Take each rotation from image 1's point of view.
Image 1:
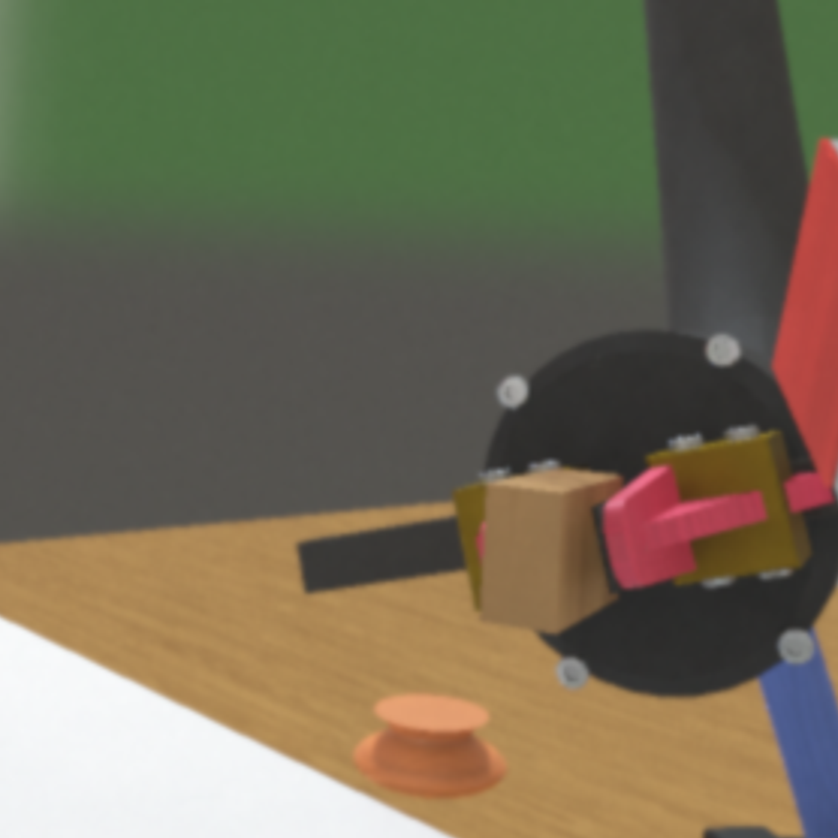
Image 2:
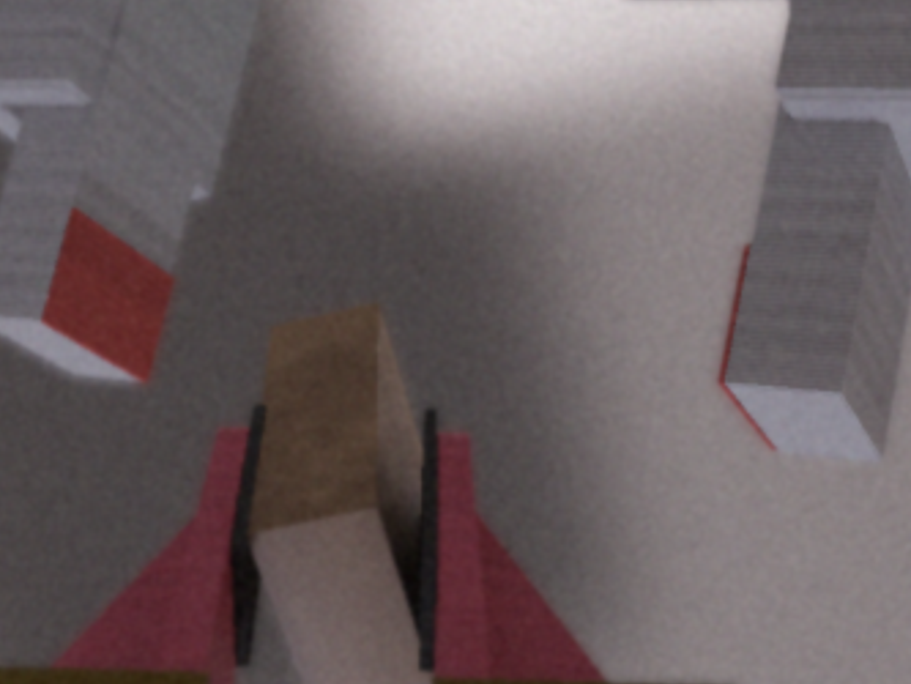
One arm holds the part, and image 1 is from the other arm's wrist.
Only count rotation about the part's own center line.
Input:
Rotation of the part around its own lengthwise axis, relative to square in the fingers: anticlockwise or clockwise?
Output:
Clockwise
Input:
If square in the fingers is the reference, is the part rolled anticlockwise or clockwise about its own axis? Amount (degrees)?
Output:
Clockwise, 15.4 degrees
